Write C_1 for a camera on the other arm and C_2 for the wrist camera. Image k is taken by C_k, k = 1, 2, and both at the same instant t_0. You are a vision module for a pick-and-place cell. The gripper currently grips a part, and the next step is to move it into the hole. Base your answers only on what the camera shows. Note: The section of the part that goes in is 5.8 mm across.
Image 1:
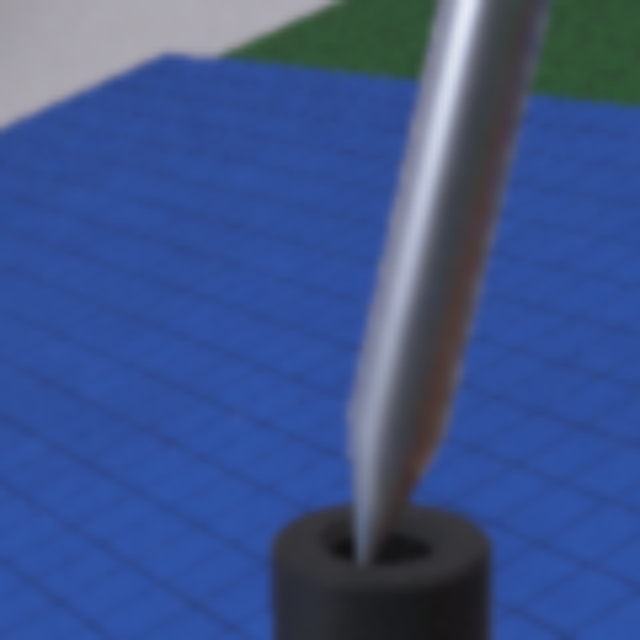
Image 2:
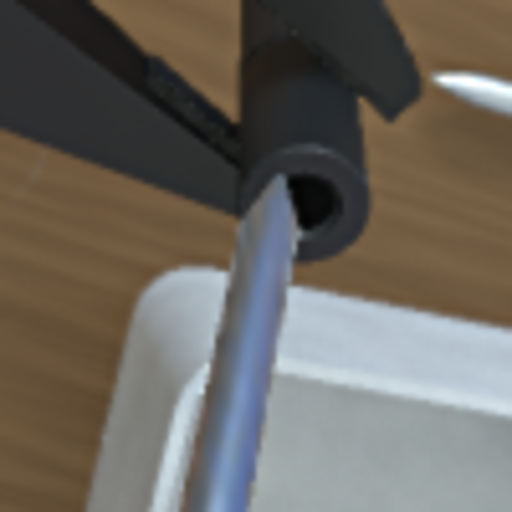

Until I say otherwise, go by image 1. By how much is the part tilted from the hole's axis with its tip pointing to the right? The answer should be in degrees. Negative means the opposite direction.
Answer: -12
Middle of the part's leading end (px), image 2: (280, 176)
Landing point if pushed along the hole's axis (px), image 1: (365, 567)
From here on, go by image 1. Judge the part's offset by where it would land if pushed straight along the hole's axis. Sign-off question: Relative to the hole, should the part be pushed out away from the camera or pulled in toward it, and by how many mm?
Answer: Out away from the camera, 4.4 mm
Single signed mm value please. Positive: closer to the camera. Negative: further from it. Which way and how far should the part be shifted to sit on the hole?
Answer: -4.4
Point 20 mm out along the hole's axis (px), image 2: (309, 308)
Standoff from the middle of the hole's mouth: 0.3 mm
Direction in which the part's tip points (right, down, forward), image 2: [0.11, -0.66, 0.75]
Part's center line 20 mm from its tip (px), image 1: (440, 238)
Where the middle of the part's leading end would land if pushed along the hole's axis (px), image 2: (280, 175)
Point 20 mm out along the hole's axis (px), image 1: (381, 216)
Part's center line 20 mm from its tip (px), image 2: (254, 305)
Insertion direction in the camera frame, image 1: [-0.02, 0.91, 0.42]
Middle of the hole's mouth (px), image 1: (381, 539)
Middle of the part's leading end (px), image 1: (365, 563)
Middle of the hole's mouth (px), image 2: (304, 207)
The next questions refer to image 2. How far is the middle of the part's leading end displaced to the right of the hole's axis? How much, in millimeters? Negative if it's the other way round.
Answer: -2.3
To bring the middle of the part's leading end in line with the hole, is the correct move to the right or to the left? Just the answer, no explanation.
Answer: Right
